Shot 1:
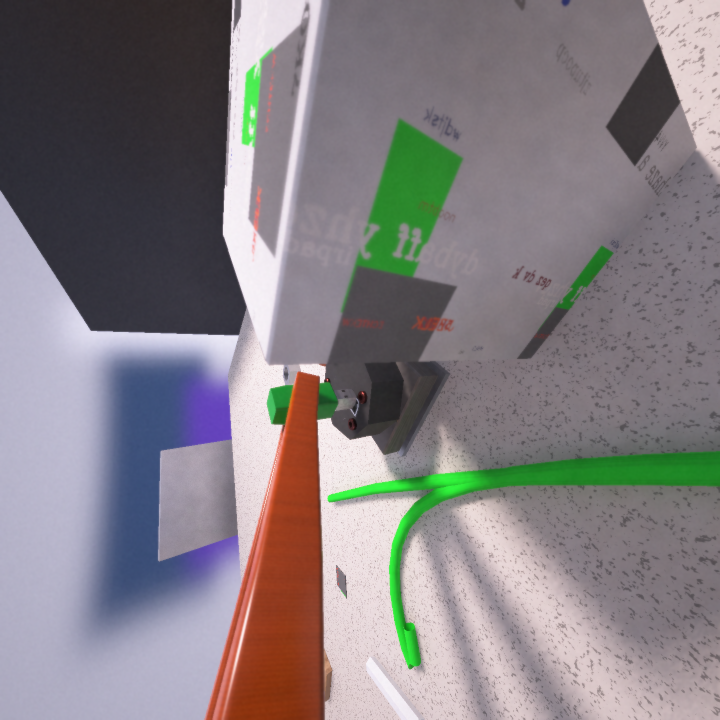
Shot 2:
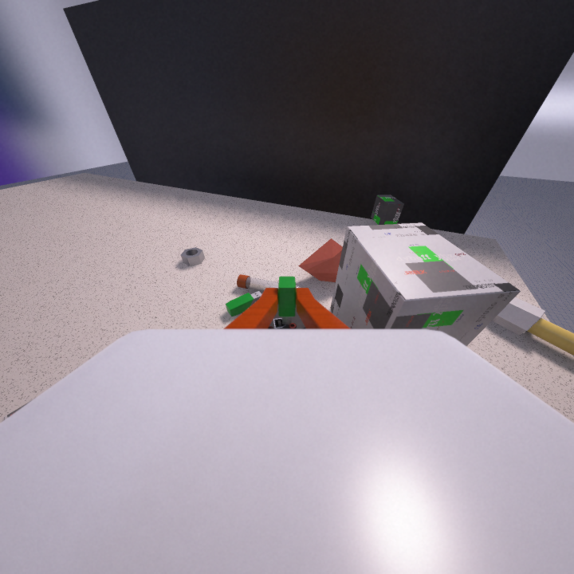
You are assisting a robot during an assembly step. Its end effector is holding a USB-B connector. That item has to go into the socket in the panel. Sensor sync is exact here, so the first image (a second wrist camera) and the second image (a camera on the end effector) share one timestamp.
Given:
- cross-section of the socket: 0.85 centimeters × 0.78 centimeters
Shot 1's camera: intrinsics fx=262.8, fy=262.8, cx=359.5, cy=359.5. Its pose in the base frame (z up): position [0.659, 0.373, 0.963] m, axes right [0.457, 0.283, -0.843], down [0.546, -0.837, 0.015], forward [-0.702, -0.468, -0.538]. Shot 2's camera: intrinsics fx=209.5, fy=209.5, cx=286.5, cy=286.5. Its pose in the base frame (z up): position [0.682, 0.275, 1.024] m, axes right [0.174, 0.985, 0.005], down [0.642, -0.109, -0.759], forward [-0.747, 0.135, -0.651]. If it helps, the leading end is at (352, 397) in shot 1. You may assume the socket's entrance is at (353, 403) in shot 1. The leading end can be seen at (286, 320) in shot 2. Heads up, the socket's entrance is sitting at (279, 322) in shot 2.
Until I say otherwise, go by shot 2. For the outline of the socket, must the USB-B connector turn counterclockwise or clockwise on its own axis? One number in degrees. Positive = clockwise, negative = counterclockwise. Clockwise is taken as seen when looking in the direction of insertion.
-10
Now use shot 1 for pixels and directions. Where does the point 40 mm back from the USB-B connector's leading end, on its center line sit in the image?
(271, 406)
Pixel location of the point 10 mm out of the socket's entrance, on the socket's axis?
(336, 405)
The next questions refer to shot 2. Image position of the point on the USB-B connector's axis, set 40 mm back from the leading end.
(287, 281)
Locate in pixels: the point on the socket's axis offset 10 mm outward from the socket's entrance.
(279, 314)
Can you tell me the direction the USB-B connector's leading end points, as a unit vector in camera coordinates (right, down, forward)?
[0.00, 0.76, 0.65]
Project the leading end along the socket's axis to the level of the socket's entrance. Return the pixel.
(286, 323)
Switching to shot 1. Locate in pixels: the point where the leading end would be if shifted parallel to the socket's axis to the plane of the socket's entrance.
(357, 397)
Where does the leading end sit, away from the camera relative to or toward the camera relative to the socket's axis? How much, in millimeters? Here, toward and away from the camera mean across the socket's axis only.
toward, 4.8 mm
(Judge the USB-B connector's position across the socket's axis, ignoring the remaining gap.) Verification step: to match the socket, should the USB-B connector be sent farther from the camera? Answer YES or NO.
YES
